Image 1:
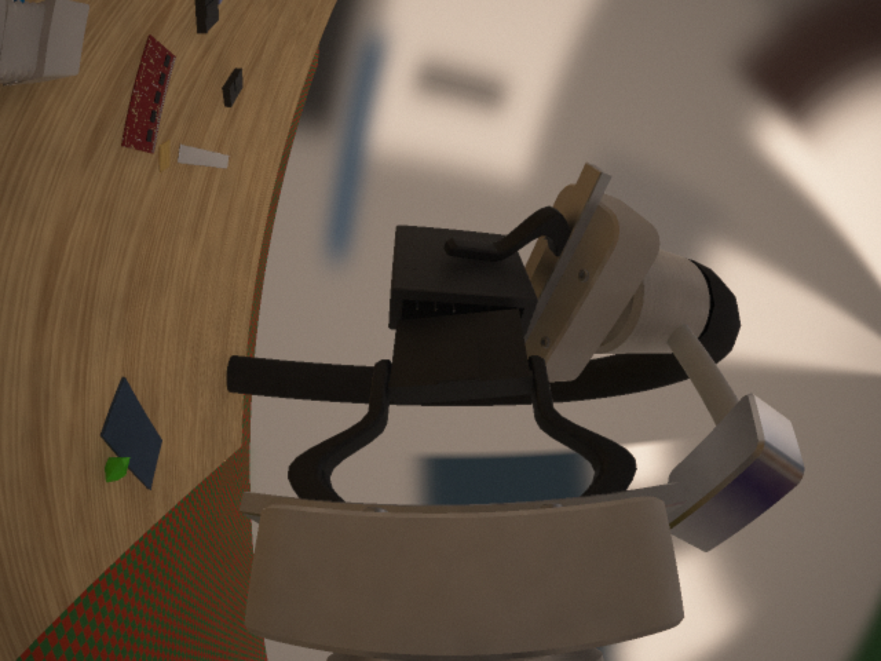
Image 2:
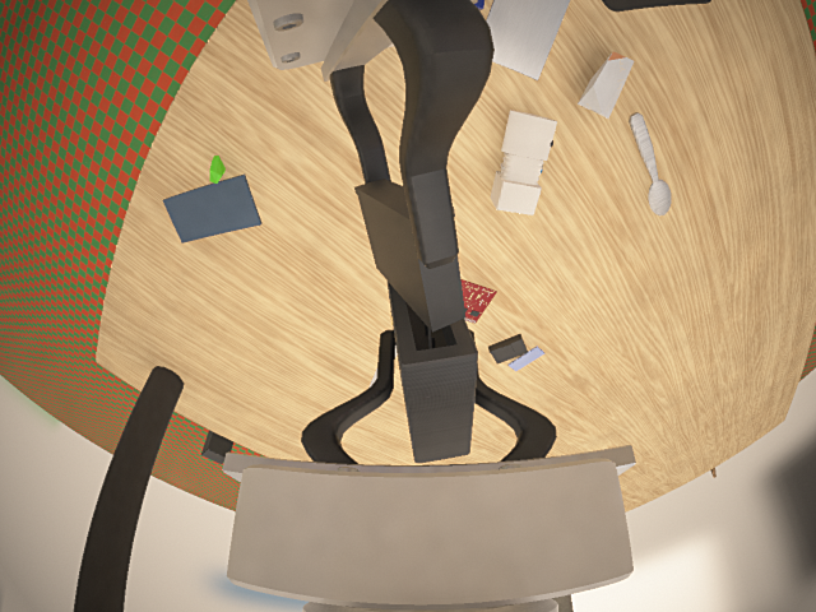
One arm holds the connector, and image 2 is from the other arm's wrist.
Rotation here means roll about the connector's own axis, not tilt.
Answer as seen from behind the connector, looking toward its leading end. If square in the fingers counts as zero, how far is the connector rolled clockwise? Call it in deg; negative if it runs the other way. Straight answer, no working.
-6
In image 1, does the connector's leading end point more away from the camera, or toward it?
Away
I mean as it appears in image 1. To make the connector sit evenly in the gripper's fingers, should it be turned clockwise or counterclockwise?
Clockwise
